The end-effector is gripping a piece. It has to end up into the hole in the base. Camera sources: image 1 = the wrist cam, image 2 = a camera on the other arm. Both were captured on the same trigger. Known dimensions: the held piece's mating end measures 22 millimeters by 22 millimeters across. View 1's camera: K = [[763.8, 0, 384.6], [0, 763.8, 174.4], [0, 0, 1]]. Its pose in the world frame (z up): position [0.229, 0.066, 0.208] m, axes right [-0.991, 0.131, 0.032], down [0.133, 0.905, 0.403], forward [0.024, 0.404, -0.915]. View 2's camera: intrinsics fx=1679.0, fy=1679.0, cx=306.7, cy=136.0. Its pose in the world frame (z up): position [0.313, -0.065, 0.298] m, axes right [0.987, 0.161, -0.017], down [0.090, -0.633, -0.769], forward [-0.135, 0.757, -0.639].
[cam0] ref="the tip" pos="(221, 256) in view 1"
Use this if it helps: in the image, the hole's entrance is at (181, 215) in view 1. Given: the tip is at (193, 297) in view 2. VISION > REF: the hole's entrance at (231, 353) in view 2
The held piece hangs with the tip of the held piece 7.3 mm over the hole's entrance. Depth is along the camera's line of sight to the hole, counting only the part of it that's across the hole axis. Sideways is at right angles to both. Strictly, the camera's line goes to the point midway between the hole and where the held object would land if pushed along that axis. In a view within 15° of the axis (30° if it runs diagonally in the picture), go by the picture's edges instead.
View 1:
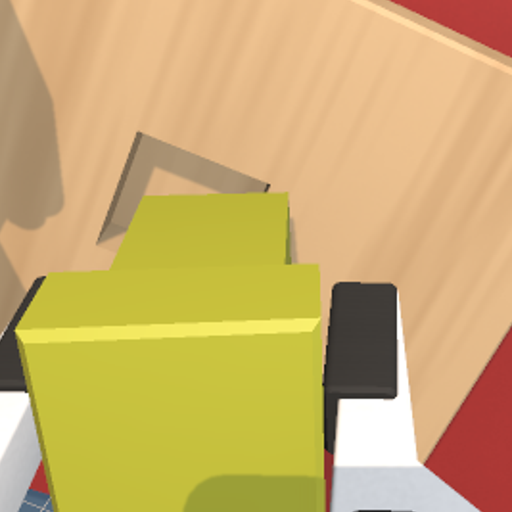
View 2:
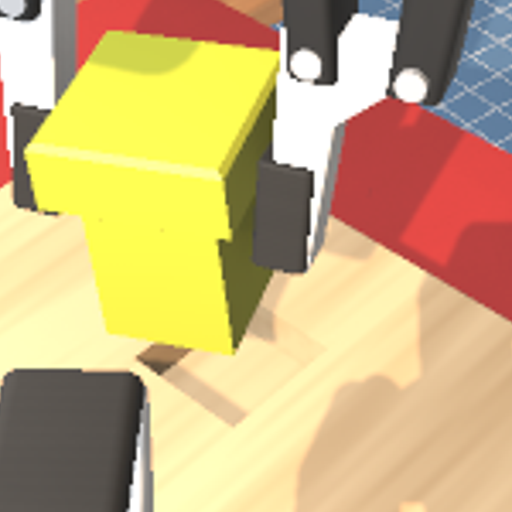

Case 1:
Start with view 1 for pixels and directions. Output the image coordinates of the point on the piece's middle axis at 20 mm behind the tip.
(206, 330)
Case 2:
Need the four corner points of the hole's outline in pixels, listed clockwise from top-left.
(137, 130), (270, 184), (222, 292), (95, 245)
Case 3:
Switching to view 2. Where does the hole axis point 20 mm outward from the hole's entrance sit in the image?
(225, 265)
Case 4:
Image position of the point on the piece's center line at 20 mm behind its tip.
(178, 205)
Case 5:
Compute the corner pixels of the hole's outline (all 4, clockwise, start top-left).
(134, 358), (229, 284), (328, 348), (232, 428)
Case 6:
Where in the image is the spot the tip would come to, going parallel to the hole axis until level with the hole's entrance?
(196, 328)
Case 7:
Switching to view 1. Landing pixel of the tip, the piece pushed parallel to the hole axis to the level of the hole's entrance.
(228, 234)
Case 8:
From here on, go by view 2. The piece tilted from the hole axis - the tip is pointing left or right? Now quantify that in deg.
3 degrees right
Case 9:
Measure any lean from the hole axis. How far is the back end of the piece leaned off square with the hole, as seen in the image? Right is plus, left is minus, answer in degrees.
-3°
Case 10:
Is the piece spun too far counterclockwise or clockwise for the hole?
Counterclockwise
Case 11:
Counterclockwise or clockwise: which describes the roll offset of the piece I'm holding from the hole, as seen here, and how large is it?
Counterclockwise, 24°.
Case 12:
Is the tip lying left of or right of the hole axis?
left
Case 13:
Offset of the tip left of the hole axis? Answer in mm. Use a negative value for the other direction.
5
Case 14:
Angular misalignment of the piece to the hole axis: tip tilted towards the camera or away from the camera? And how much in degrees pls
1 degree towards
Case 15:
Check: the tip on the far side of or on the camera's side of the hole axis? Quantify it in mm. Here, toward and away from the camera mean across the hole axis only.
6 mm to the far side
